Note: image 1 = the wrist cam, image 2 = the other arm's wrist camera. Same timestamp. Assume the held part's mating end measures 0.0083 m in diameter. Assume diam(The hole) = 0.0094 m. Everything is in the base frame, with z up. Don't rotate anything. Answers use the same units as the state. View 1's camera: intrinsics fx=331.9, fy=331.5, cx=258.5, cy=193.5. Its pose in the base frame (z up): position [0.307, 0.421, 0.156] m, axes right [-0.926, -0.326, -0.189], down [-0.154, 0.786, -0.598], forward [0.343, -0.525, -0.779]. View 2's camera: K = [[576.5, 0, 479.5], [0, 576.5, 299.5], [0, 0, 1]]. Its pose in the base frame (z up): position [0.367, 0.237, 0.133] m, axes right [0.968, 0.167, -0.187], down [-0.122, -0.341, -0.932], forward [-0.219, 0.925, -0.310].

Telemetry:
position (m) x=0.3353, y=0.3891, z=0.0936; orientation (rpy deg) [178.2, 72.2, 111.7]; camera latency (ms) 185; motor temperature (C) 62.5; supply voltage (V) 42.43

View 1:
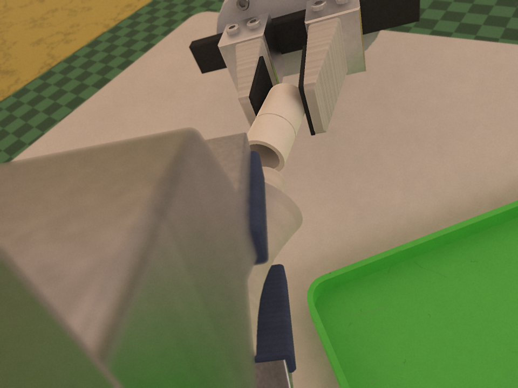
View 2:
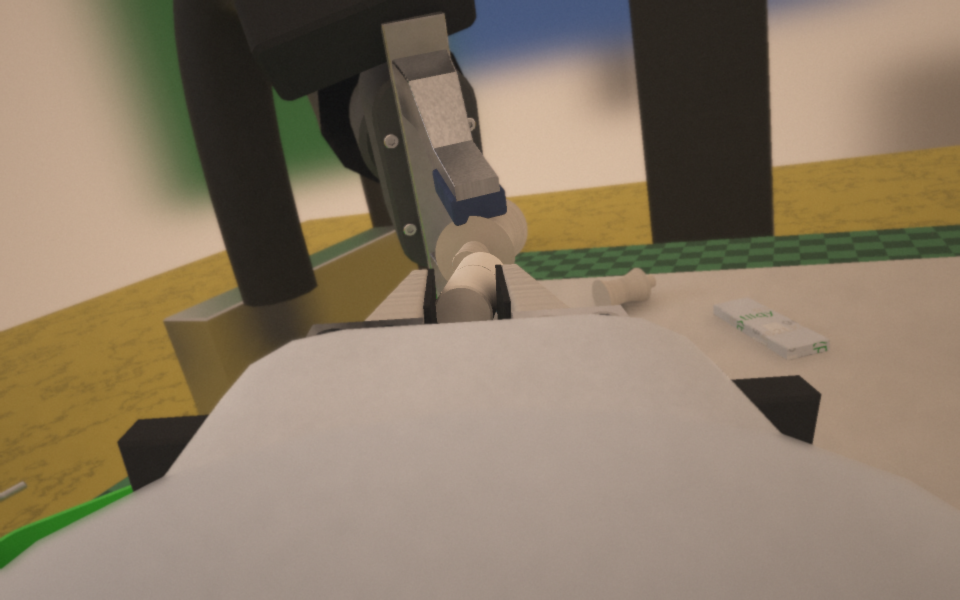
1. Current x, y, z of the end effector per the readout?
x=0.3353, y=0.3891, z=0.0936

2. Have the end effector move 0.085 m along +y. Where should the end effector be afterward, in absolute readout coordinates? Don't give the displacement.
x=0.3353, y=0.4741, z=0.0936
